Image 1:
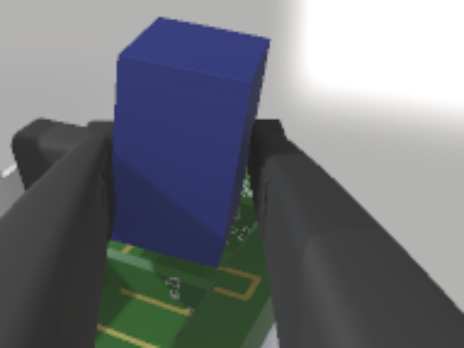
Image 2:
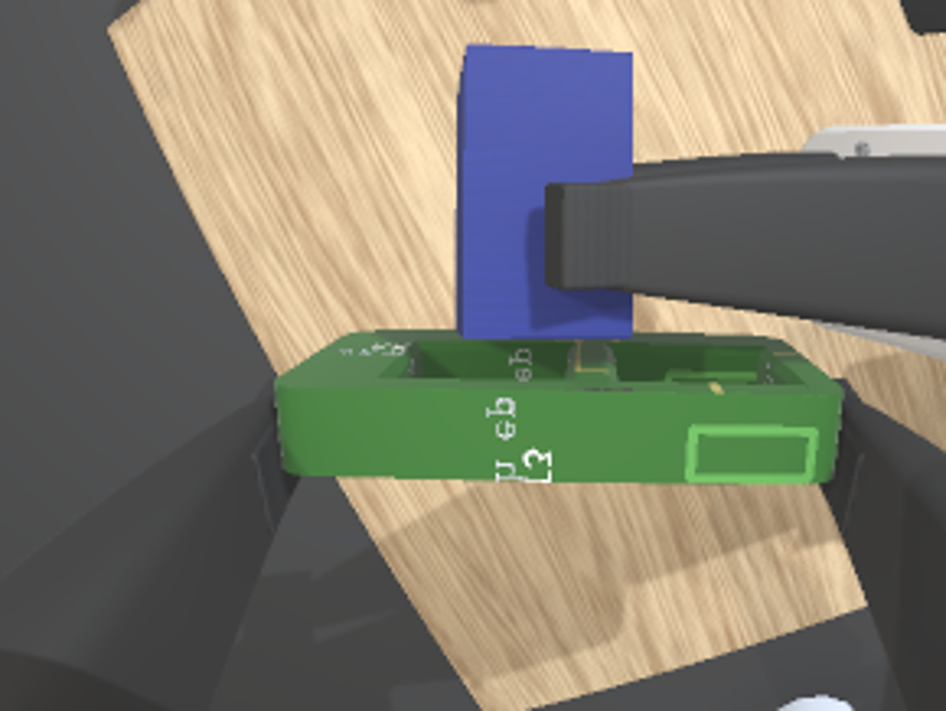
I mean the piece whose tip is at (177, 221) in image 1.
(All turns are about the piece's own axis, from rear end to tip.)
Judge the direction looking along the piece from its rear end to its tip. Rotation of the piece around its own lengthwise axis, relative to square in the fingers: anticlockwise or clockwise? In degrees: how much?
16° clockwise
